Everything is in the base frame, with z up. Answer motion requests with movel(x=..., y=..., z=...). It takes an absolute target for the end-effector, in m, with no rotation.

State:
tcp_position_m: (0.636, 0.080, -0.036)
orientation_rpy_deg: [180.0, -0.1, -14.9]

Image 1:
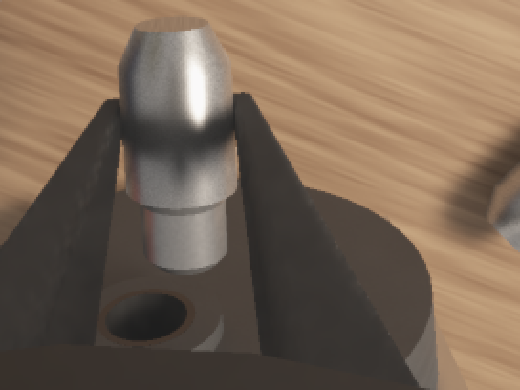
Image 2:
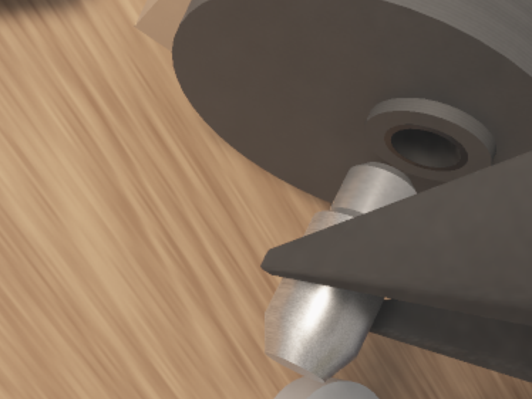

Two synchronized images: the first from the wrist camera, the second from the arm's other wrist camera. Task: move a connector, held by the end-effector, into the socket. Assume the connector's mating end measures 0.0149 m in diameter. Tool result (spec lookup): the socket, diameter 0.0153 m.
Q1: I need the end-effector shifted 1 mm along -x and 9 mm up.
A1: movel(x=0.635, y=0.080, z=-0.027)
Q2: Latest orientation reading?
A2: [180.0, -0.1, -14.9]
